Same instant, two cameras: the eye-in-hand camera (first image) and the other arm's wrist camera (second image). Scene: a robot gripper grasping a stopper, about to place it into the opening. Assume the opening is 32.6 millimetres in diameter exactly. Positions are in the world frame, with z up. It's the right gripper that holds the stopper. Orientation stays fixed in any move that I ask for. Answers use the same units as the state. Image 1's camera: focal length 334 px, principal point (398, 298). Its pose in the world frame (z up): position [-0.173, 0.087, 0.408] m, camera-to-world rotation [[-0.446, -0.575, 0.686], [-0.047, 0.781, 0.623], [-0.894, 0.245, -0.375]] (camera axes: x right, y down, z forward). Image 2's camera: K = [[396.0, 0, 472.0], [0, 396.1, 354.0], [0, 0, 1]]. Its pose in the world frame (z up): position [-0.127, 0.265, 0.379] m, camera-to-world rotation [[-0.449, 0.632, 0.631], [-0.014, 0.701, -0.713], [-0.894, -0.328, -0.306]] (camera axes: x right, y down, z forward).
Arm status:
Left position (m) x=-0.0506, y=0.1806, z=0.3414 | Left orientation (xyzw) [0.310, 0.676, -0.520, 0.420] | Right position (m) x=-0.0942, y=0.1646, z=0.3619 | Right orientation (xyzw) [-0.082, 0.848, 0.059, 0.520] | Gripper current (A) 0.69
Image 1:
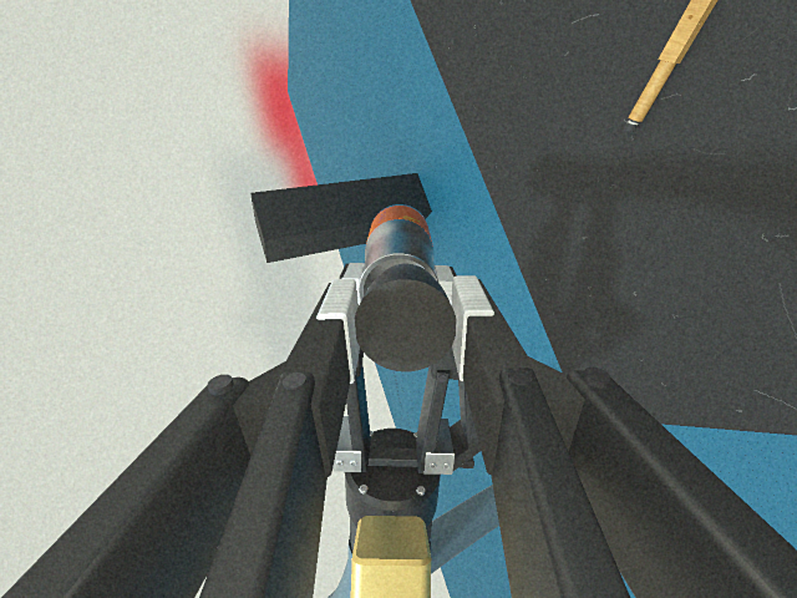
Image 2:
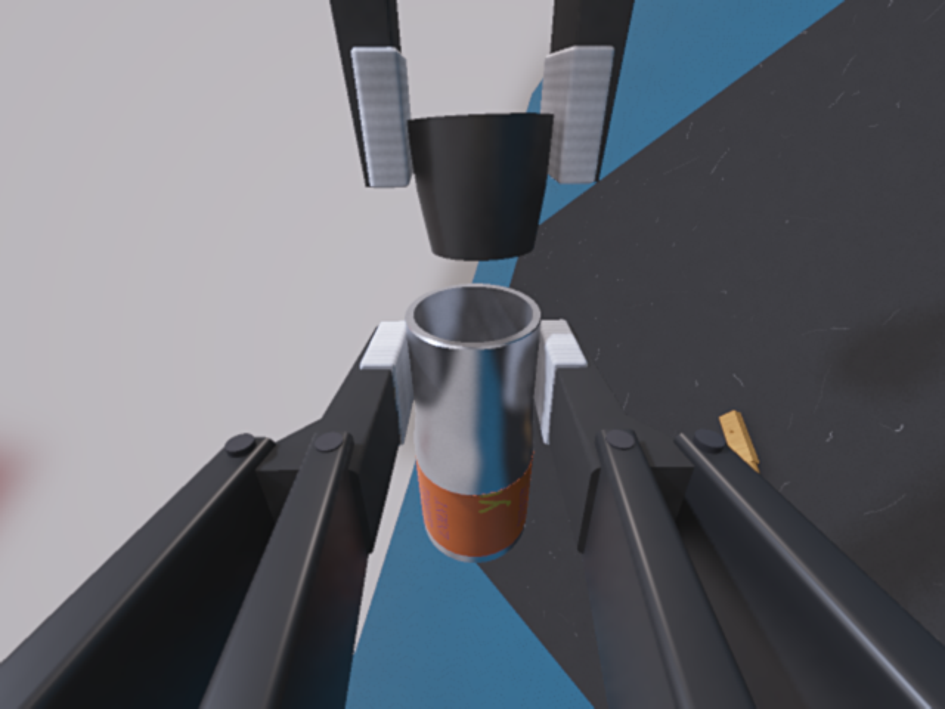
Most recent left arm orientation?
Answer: [0.310, 0.676, -0.520, 0.420]
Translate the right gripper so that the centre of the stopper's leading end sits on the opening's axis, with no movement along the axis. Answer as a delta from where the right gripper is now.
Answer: x=0.0001, y=0.0062, z=0.0028
